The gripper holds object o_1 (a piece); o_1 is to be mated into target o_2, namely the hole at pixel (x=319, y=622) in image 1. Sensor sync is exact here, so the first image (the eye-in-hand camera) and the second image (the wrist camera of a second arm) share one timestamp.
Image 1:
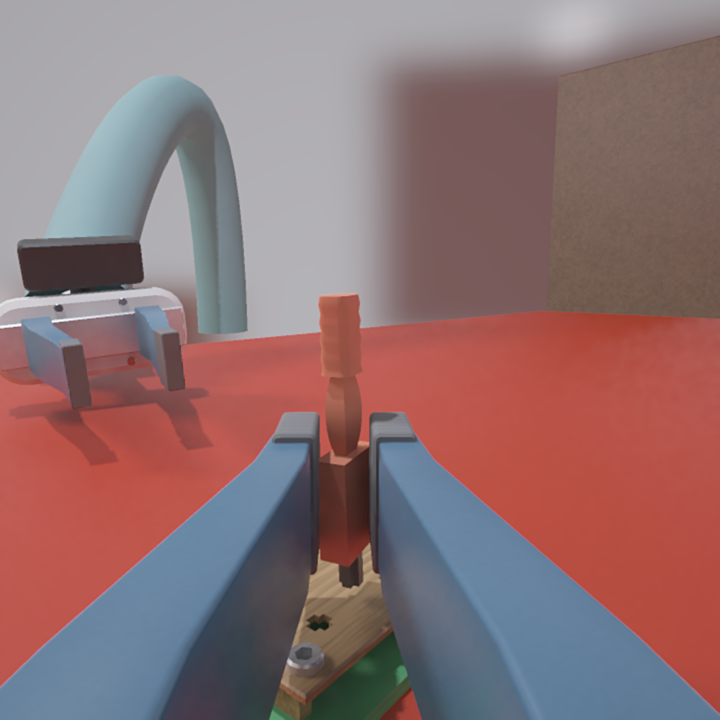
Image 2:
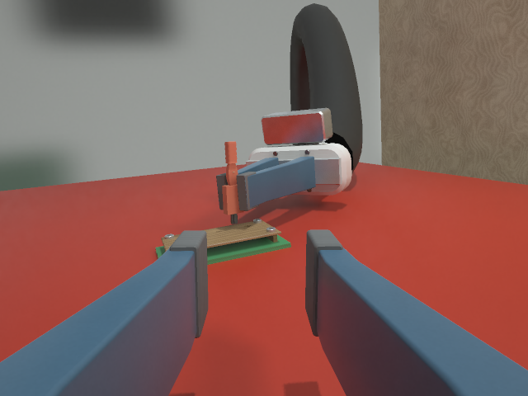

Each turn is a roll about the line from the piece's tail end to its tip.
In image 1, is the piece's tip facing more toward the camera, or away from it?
Away
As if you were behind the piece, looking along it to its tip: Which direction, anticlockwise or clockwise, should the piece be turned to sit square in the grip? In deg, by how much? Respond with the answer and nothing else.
27 degrees anticlockwise
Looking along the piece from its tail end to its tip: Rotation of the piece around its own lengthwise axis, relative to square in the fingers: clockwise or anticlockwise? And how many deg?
27 degrees clockwise
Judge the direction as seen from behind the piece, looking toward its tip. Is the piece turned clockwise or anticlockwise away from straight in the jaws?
Clockwise
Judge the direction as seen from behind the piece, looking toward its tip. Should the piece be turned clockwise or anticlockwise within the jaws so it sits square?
Anticlockwise
